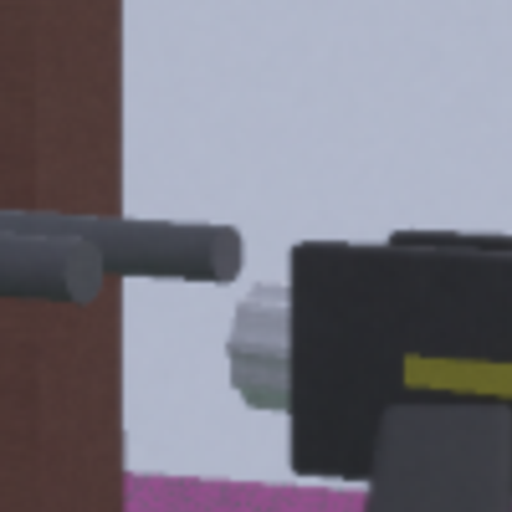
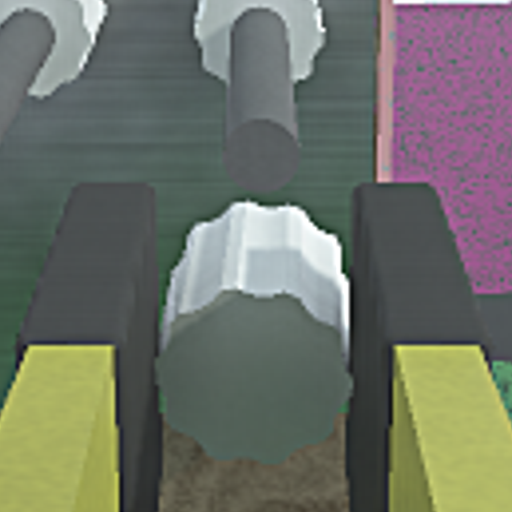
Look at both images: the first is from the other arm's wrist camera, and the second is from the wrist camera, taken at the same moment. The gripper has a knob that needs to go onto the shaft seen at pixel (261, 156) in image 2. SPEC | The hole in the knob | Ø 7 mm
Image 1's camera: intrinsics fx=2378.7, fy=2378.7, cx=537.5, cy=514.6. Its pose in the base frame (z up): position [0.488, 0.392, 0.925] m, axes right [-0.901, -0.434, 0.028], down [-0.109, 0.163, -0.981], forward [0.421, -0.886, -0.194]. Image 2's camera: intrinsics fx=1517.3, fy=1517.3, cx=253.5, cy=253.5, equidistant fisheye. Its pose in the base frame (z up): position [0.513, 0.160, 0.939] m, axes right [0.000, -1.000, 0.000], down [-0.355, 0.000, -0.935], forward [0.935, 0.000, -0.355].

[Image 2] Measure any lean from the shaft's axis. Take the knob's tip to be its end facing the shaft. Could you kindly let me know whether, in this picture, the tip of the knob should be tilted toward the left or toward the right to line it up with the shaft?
The tip should be tilted toward the left.

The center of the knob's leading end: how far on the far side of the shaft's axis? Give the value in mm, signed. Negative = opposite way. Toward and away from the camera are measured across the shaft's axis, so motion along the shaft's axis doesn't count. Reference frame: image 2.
9.9

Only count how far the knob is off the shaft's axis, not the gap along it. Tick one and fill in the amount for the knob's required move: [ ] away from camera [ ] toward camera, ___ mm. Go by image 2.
Toward camera, 9.9 mm

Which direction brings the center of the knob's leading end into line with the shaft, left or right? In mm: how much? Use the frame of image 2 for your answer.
Right, 0.2 mm
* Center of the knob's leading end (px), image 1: (264, 343)
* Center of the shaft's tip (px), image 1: (228, 254)
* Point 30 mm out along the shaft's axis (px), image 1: (459, 271)
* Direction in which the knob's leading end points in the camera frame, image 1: [-0.88, -0.15, 0.45]
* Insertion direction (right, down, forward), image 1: [-0.90, -0.11, 0.42]
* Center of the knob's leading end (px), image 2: (261, 283)
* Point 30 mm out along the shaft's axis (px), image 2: (263, 285)
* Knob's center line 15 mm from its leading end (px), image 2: (254, 361)
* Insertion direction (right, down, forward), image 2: [0.00, -0.36, 0.93]
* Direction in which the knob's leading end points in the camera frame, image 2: [0.04, -0.39, 0.92]
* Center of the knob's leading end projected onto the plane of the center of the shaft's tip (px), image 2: (260, 262)
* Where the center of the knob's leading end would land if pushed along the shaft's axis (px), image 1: (227, 340)

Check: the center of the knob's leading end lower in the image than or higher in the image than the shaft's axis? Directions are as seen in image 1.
Lower

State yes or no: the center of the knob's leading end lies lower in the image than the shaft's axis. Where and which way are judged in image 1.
Yes
